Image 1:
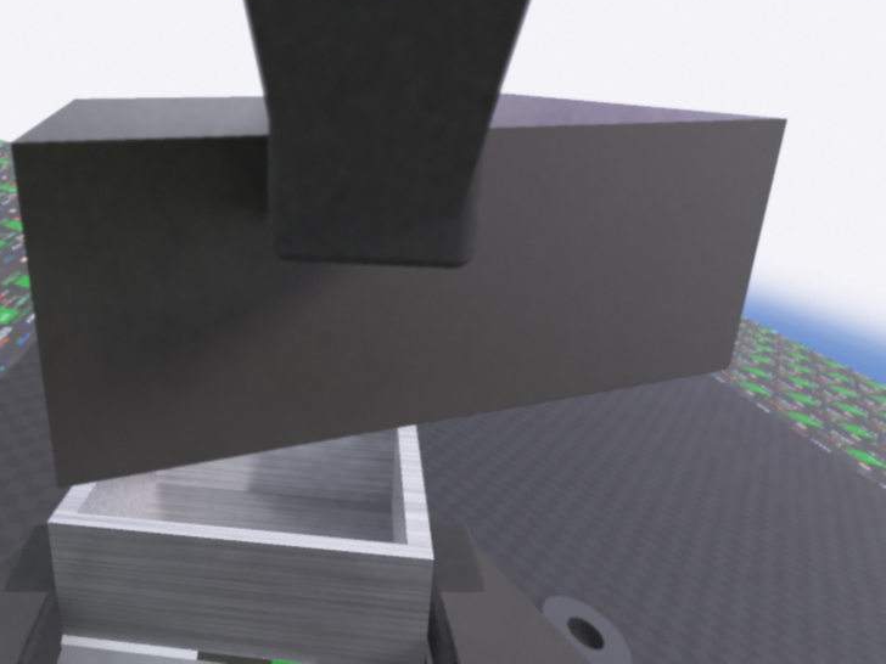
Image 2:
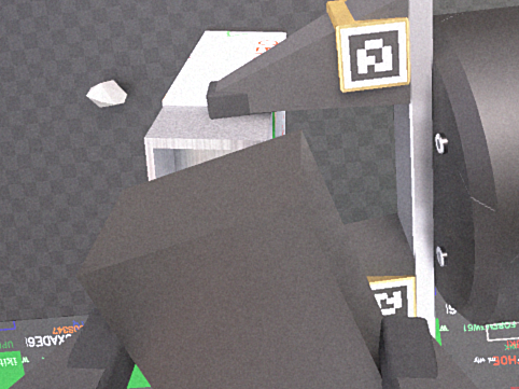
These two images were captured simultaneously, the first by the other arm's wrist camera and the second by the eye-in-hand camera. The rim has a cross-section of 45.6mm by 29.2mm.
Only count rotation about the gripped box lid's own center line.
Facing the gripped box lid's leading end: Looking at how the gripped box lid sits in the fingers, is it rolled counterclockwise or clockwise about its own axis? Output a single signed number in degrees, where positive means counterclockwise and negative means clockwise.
-22
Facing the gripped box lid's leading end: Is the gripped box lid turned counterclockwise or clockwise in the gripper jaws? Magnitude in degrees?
Clockwise, 22°
